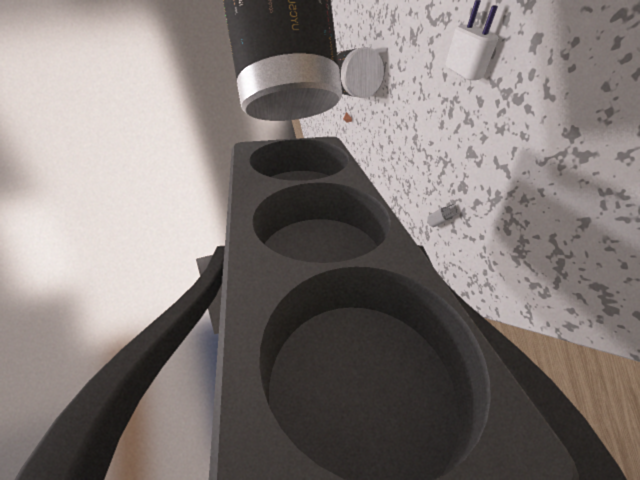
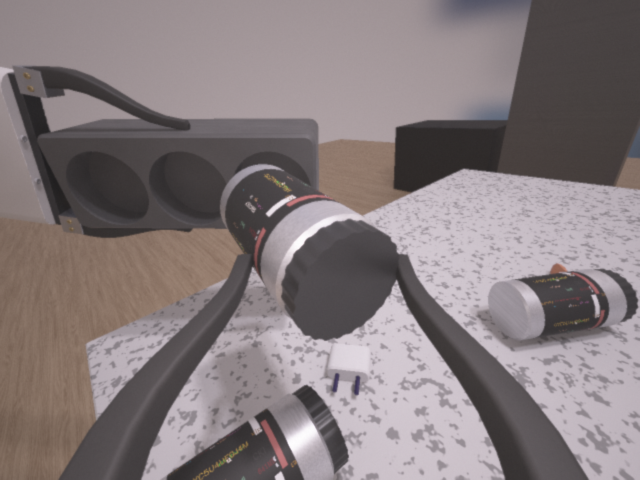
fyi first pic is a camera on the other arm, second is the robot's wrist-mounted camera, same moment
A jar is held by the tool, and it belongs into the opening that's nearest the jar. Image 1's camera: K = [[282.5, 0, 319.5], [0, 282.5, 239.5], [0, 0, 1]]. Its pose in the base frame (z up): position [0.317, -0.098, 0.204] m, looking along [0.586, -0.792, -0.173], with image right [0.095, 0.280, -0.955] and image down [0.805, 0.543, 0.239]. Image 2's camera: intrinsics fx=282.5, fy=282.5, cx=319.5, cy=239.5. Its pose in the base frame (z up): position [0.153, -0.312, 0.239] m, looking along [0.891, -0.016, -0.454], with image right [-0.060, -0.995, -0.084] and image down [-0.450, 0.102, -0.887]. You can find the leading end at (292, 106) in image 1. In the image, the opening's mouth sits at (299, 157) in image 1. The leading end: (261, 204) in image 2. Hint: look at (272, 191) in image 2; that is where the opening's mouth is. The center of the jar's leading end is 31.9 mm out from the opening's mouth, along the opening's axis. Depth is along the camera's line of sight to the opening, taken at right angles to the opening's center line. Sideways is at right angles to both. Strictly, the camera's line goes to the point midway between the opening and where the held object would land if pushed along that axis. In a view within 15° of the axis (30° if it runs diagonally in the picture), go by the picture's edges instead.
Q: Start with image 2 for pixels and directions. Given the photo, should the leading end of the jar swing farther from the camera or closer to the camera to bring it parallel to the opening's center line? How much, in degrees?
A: 18 degrees closer
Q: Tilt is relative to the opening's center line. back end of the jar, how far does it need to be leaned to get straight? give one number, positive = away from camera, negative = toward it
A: +18°
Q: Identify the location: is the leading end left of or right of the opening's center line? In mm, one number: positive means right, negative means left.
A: -3.5
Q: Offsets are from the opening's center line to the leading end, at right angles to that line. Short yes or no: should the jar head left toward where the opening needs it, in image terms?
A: No
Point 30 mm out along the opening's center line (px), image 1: (297, 109)
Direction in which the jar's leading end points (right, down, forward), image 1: [0.14, 0.98, 0.15]
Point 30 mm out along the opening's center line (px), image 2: (265, 207)
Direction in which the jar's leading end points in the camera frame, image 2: [-0.51, -0.42, 0.75]
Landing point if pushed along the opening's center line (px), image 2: (268, 187)
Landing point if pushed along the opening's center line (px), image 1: (295, 159)
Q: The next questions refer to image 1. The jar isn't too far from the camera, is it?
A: No, it isn't.
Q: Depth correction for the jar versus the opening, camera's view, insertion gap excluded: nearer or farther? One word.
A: farther
